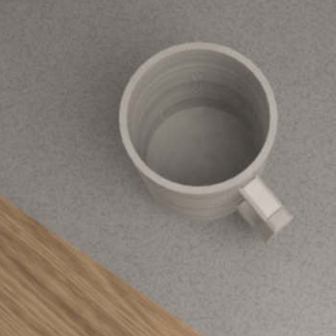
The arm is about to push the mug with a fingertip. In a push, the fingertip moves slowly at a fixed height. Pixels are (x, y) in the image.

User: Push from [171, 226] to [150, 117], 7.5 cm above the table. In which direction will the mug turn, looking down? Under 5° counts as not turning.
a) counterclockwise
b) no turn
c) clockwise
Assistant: c
